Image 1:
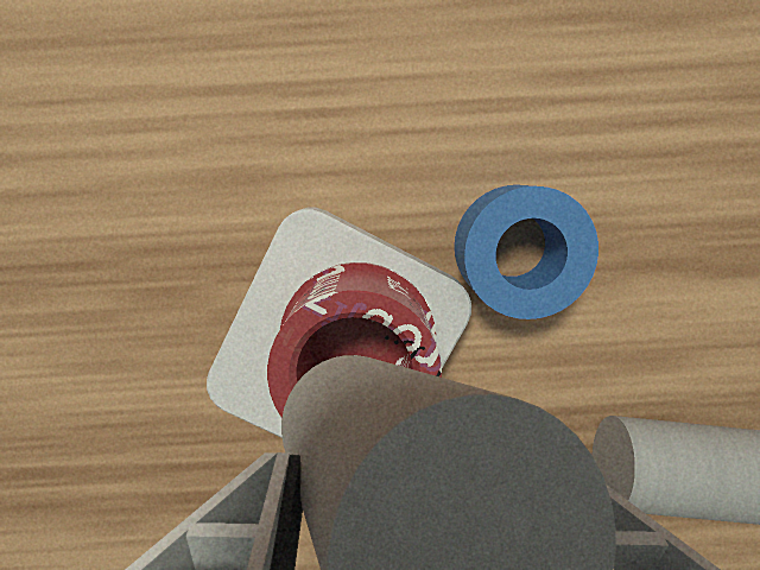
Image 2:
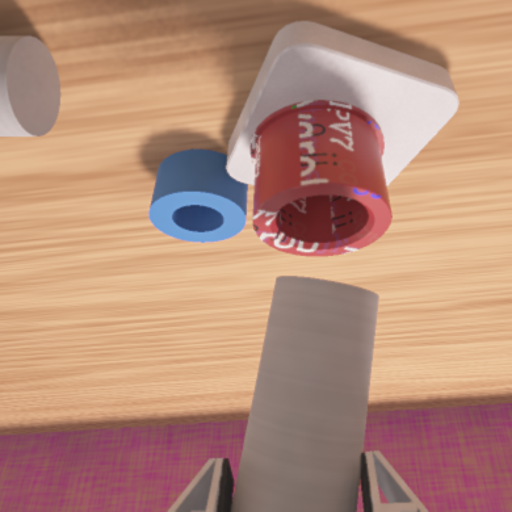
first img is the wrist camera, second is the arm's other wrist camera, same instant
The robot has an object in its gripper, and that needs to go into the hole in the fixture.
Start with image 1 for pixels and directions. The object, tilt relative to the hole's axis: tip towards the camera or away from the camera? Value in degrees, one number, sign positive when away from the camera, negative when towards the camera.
17
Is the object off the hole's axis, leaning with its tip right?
no
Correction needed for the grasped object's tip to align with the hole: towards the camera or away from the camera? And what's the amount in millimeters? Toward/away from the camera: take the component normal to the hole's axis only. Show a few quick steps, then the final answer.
Image 1: tip at (350, 424), hole at (354, 376)
Image 2: tip at (326, 287), hole at (322, 224)
Let g be the gap along the axis, d the offset away from image 1's camera, and s the offset to the right in image 1
s ≈ 0.2 mm
In image 1 it looks 10.4 mm out along the axis: 0.36 g + 0.93 d = 10.4
In image 2 it looks 18.1 mm out along the axis: 0.86 g - 0.51 d - 0.04 s = 18.1
Solving: g = 22.5 mm, d = 2.5 mm
Final answer: towards, 2.5 mm
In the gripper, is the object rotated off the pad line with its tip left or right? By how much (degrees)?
left, 13°
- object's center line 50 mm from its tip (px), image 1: (421, 492)
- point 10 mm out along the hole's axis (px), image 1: (353, 391)
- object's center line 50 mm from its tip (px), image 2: (295, 494)
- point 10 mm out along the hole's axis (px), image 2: (324, 252)
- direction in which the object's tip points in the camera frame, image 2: [0.17, -0.91, 0.39]
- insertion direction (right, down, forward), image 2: [-0.03, -0.77, 0.64]
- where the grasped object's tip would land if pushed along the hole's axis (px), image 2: (322, 220)
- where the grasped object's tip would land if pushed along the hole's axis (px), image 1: (354, 385)
